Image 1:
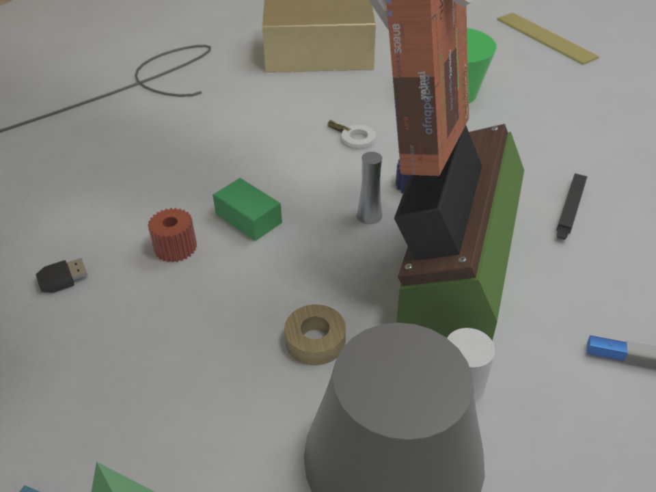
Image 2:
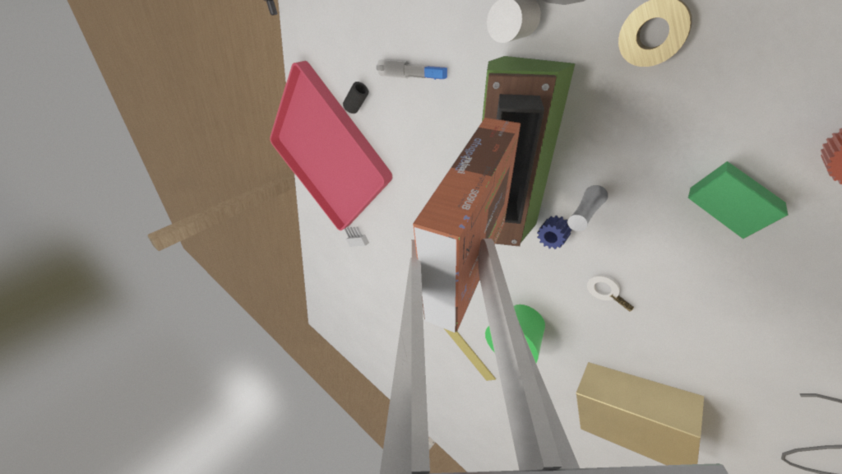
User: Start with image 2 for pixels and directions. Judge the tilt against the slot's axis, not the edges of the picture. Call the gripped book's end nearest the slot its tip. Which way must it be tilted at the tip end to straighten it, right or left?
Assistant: left
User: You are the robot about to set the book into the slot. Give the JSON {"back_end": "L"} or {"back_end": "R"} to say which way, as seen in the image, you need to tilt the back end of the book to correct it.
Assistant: {"back_end": "R"}
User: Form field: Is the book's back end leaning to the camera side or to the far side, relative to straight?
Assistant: The back end leans 8° to the far side.
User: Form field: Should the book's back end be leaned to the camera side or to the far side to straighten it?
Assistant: The back end should be leaned 8° to the camera side.
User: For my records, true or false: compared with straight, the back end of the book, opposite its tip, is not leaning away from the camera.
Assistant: False
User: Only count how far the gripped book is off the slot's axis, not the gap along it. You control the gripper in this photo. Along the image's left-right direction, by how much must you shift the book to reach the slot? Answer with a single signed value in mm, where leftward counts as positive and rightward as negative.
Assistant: -9 mm
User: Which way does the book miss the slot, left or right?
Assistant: left
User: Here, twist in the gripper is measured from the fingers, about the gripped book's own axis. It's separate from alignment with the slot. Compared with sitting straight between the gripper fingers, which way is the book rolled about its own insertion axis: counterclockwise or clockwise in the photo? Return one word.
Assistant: counterclockwise
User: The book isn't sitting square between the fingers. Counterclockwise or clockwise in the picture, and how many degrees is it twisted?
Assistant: Counterclockwise, 6°
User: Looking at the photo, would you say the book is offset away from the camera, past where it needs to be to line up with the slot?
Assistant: No
